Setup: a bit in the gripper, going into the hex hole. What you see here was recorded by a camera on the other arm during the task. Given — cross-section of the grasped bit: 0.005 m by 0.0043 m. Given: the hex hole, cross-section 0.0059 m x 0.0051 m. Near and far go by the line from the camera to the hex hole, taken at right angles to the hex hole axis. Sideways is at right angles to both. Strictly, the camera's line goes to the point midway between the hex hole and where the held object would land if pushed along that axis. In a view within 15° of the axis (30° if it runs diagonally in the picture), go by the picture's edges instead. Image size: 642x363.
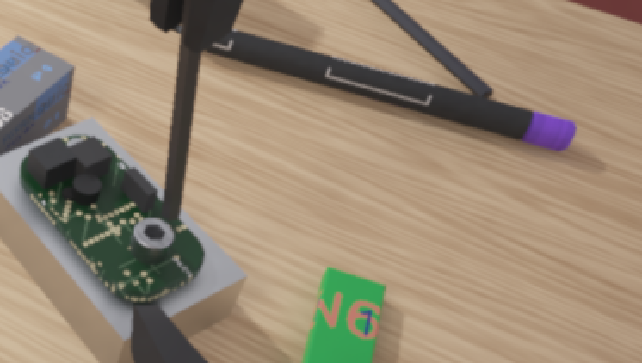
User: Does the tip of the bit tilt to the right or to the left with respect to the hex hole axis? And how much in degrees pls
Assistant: Right, 7°
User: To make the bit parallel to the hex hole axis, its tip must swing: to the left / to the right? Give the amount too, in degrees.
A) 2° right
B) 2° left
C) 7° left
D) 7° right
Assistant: C
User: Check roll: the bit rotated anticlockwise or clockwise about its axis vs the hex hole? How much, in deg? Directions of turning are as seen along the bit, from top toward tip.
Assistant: Anticlockwise, 8°
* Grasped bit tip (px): (170, 214)
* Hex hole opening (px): (154, 232)
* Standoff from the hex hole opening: 7.3 mm
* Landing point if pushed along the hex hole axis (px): (165, 233)
